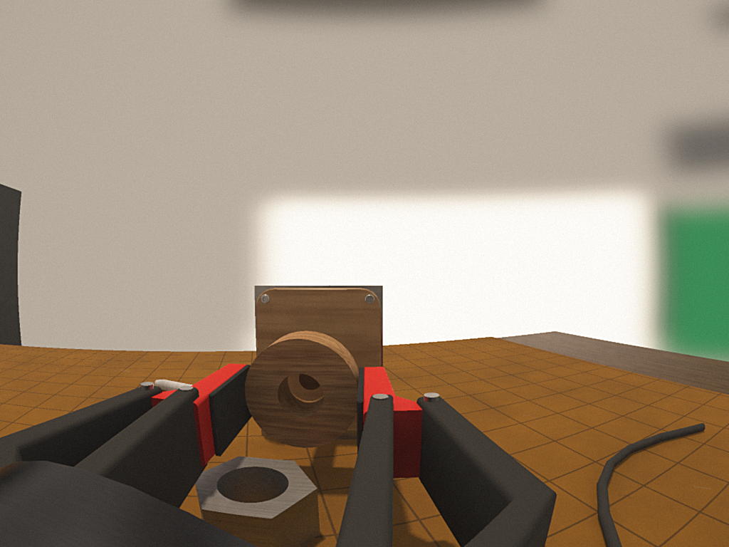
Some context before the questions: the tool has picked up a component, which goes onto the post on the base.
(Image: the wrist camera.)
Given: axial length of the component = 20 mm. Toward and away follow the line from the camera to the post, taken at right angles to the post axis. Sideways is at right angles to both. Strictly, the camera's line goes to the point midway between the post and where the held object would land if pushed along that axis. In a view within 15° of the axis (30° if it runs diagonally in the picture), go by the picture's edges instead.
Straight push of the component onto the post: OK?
Yes. It's lined up and straight, so guide it straight on.
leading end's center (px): (308, 381)
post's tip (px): (310, 379)
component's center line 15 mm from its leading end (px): (302, 391)
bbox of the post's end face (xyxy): [299, 368, 321, 390]
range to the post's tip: 17.6 cm
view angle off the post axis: 18°
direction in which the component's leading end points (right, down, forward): [0.01, -0.01, 1.00]
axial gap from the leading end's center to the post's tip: 1.6 mm
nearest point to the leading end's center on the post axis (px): (309, 380)
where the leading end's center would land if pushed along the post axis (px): (308, 380)
